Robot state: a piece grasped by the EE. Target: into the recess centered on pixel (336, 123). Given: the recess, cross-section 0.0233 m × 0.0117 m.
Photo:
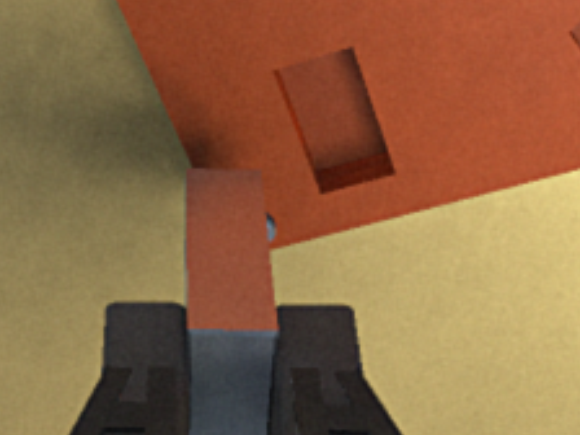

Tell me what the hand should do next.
Turn the piece 21.2° anticlockwise, as seen from its rear end. Shift the piece 18 mm to the right and 11 mm toward the viewer. Then guide it straight in.
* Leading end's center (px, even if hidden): (220, 228)
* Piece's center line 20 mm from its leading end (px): (225, 326)
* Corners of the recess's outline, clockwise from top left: (272, 70), (352, 46), (396, 174), (320, 194)
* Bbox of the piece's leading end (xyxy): [186, 169, 257, 284]
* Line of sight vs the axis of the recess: 34.6°
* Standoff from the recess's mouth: 9 mm
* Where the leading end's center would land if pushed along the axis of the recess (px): (220, 191)
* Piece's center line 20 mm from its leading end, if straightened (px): (221, 327)
